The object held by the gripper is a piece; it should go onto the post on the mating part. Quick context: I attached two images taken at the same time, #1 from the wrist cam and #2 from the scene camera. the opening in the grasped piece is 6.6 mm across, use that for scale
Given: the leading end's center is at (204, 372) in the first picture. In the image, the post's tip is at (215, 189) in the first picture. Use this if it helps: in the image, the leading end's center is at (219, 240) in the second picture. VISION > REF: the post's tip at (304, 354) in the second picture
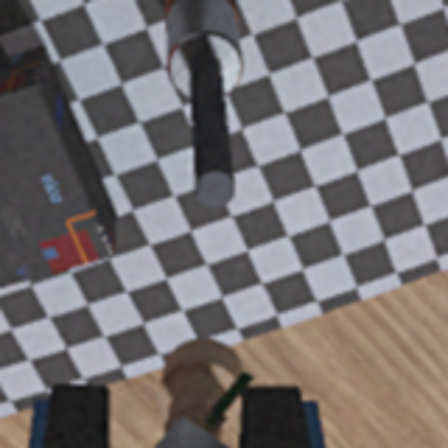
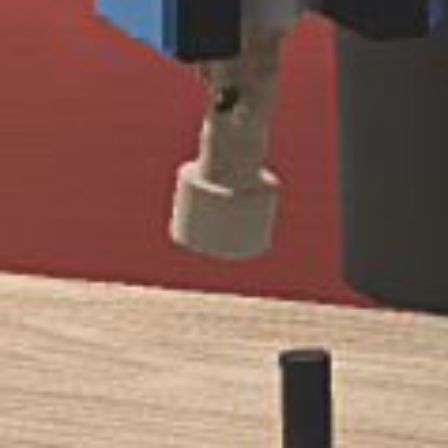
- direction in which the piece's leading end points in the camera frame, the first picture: [0.12, -0.16, 0.98]
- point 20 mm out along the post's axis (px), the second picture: (299, 190)
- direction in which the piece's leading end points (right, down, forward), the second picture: [-0.13, 0.93, 0.35]
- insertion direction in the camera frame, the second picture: [0.04, 0.97, 0.23]
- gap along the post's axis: 8.1 mm
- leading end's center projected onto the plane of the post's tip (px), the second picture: (221, 301)
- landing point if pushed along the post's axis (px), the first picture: (202, 342)

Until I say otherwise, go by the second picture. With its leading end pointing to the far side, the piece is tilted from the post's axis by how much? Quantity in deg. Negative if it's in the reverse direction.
7

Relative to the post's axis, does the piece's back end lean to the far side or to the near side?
near side

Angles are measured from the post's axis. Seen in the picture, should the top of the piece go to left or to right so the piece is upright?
left

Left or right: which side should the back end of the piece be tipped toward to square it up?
Left

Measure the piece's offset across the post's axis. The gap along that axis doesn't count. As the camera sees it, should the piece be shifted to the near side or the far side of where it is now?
the near side

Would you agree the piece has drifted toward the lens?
No

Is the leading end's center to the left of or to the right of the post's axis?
left

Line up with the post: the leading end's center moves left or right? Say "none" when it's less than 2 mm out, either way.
right

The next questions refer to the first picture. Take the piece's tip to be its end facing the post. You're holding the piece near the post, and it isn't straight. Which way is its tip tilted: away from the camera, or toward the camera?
away

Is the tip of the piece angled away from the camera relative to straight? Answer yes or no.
yes
